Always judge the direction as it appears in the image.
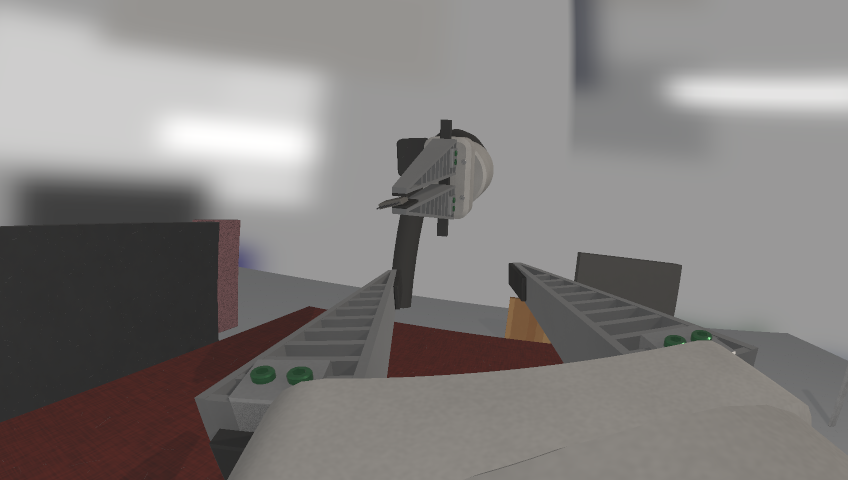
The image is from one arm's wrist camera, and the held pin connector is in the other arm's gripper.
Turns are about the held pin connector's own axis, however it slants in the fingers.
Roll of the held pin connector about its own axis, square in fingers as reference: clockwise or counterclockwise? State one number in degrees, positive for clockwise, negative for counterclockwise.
-17
